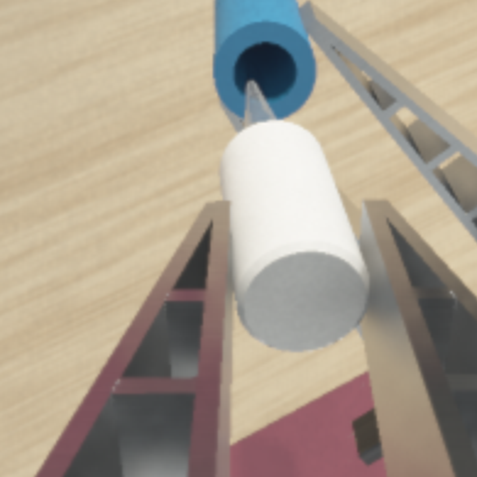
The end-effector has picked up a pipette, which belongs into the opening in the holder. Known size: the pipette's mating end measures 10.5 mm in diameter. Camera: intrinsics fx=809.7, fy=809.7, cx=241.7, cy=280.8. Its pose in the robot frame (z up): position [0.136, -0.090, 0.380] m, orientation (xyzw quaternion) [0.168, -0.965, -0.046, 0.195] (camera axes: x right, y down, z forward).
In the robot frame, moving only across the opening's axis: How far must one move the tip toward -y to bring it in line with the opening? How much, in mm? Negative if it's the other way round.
2.9
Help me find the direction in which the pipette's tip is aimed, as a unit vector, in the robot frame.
[-0.08, -0.48, -0.87]
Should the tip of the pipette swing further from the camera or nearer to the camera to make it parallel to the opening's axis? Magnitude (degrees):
Further, 2°
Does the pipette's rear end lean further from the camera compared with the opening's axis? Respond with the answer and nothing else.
Yes
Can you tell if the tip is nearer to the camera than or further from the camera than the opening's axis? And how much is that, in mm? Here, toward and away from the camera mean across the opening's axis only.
Further, 1.9 mm
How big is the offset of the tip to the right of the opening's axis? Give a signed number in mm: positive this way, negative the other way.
-3.3
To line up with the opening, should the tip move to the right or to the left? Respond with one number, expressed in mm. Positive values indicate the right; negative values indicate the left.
3.3
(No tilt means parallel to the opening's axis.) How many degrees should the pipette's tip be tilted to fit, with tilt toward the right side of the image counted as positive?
3°
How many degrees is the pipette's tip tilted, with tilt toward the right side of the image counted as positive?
-3°
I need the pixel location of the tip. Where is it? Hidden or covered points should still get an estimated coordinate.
[251, 85]
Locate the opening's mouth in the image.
[265, 73]
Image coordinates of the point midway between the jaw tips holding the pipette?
[295, 251]
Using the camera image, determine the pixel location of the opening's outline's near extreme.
[261, 42]
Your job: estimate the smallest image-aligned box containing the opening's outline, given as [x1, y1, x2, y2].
[233, 42, 296, 104]
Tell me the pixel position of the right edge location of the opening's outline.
[296, 69]
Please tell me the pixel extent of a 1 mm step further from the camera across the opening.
4.5
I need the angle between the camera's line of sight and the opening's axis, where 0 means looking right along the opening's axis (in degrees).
19°
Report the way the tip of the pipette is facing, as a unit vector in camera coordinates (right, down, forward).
[-0.08, -0.56, 0.82]
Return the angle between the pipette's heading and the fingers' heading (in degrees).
6°
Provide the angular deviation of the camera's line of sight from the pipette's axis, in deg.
22°
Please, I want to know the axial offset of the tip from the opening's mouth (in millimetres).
1.0 mm
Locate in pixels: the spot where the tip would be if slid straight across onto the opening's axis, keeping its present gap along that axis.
[265, 75]
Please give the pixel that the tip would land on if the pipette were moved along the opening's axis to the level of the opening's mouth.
[251, 84]
